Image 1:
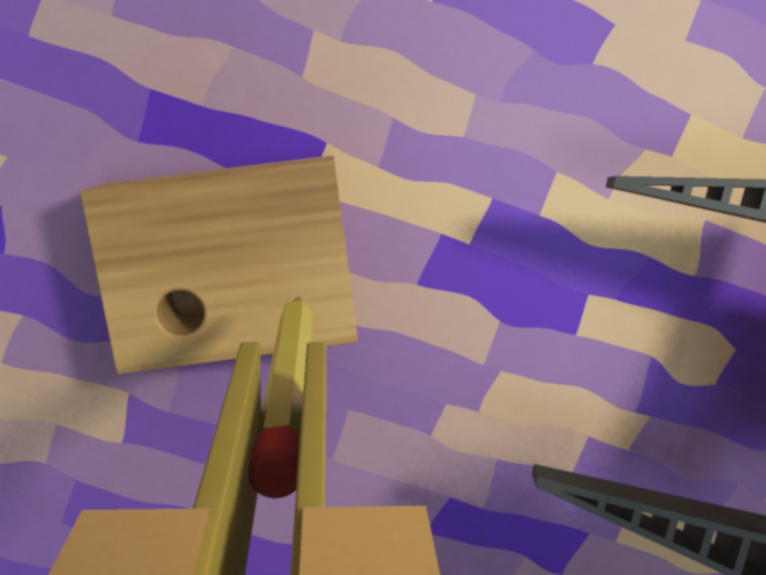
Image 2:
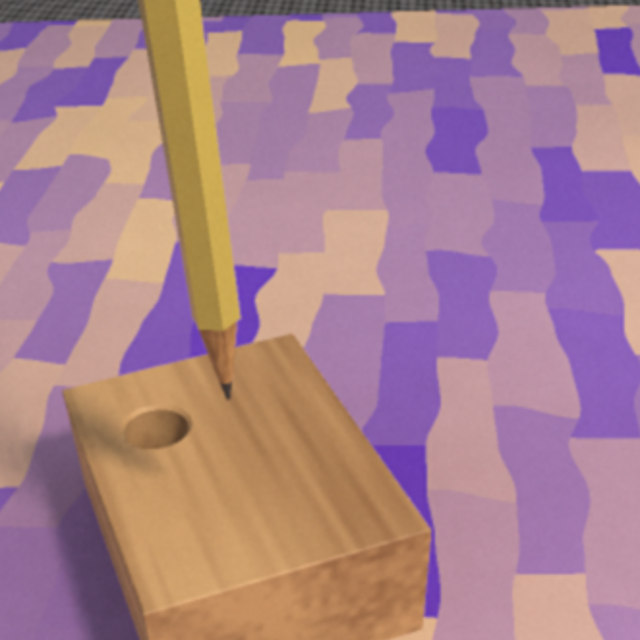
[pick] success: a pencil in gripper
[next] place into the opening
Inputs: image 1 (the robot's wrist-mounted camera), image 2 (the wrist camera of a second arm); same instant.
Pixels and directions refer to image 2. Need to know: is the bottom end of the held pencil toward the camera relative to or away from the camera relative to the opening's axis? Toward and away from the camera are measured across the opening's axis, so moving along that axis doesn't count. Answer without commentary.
Toward
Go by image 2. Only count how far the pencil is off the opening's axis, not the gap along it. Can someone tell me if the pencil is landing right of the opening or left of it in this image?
It's landing right of it.
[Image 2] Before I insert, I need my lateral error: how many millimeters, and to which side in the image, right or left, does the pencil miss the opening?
15 mm, right
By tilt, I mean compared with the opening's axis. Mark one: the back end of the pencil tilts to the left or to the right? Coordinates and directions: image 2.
left
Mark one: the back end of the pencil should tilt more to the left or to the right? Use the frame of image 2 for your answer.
right
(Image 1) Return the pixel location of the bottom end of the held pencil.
(298, 297)
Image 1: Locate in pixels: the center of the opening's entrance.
(180, 313)
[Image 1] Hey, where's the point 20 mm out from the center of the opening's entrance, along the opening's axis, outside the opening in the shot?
(167, 330)
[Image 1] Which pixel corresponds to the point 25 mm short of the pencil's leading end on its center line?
(295, 325)
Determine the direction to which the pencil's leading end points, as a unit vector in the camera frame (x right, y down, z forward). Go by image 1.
[-0.08, -0.26, 0.96]
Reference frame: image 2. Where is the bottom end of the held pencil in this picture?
(228, 398)
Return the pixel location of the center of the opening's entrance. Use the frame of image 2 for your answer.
(155, 426)
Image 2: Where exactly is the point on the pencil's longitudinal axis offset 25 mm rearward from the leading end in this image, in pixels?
(208, 266)
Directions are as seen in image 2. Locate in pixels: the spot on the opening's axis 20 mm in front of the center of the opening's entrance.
(142, 348)
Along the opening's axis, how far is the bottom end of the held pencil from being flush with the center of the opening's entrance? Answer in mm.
31 mm
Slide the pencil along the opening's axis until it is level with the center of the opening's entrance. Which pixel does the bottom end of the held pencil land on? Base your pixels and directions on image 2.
(241, 529)
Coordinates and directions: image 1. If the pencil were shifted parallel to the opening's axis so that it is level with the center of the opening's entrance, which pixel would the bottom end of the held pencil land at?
(302, 275)
